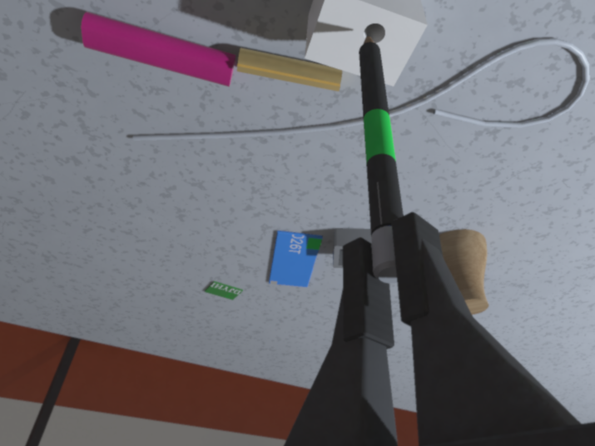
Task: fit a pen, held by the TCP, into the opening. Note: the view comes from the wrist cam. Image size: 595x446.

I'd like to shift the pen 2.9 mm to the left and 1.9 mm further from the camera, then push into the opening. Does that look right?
No. That move goes the wrong way. Swing the pen's rear end 4 degrees further from the camera, pivoting on its leading end. Move the pen 2.9 mm to the right and 1.9 mm further from the camera. Then push it straight in.
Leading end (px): (367, 35)
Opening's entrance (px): (374, 33)
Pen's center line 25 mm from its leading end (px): (370, 65)
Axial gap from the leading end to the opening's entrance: 3.9 mm
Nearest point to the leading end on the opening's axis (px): (375, 38)
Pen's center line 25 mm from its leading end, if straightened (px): (370, 69)
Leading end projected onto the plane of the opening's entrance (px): (367, 30)
